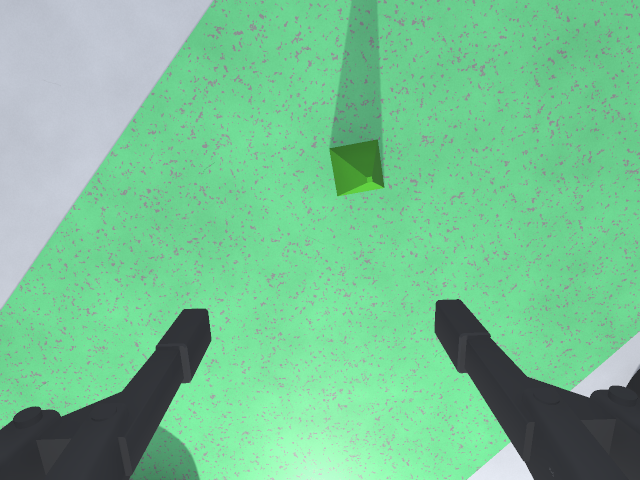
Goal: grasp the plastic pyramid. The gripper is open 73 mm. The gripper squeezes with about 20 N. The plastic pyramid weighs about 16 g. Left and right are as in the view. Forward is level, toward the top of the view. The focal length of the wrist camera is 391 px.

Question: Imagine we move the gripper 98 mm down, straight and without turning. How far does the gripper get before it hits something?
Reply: All the way

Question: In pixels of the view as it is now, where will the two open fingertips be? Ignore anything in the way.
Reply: [255, 242] and [384, 237]

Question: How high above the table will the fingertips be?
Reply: 25 mm

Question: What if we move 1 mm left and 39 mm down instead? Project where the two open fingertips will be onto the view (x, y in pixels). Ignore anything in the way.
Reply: [231, 280] and [404, 274]

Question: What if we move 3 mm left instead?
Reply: [200, 324] and [424, 316]
